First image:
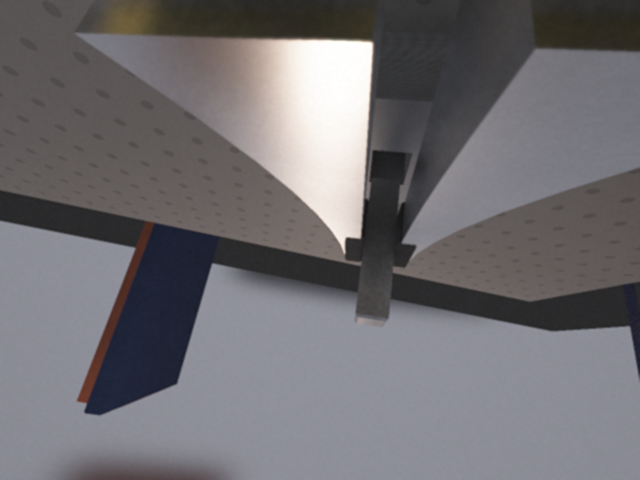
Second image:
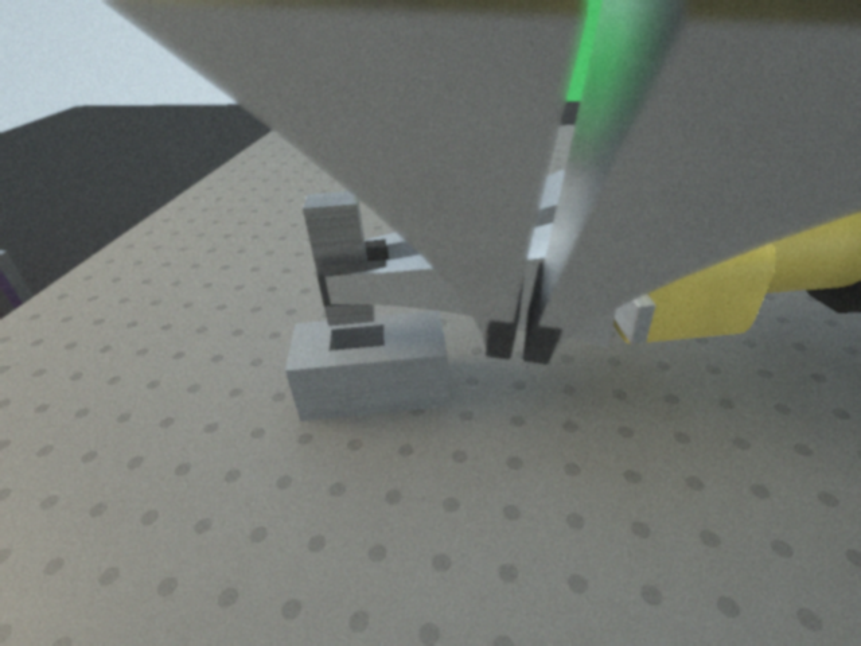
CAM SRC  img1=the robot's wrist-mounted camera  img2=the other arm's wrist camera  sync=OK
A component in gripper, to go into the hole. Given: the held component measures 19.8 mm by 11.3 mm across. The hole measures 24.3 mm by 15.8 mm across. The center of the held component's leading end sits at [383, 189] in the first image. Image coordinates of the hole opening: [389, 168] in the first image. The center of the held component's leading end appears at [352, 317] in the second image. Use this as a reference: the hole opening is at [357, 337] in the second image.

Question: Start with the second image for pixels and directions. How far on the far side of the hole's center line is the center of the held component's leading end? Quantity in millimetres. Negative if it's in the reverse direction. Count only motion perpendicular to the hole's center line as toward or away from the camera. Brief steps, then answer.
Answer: The second image: leading end at [352, 317], hole at [357, 337]
The first image: leading end at [383, 189], hole at [389, 168]
Let g be the gap along the axis, d the offset away from the second image's camera, and s the offset to the right in the second image
s ≈ -0.7 mm
In the second image it looks 8.8 mm out along the axis: 0.8 g + 0.61 d = 8.8
In the first image it looks -1.4 mm across the axis (right is positive): -1.0 d - 0.08 s = -1.4
Solving: g = 9.9 mm, d = 1.5 mm
Final answer: 1.5
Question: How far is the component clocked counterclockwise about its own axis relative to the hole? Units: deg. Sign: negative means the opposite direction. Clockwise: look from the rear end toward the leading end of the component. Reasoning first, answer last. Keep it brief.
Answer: Across its leading end, its midline runs from [331, 319] to [372, 315]
Matched to the hole, that would run from [331, 319] to [372, 315]
So it's rolled about 0°
Final answer: 0
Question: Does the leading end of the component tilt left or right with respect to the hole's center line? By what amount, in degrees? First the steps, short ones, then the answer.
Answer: Leading end at [352, 317]
50 mm back along its center line: [332, 211]
If it were straight, that would be at [333, 211]
The difference has a component of 0.3 px left
At about 2.66 px/mm, that's 0.3 / 2.66 = 0.1 mm
Its rear end leans asin(0.1 / 50) = 0° that way
Final answer: 0°
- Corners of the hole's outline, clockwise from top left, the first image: [372, 149], [412, 153], [403, 185], [369, 182]
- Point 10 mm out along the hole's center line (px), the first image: [387, 188]
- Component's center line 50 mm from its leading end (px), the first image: [371, 306]
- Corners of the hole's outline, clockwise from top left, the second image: [331, 329], [384, 324], [384, 345], [328, 351]
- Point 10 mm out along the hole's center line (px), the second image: [354, 319]
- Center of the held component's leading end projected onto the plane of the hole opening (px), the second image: [355, 335]
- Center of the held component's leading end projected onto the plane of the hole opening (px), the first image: [385, 169]
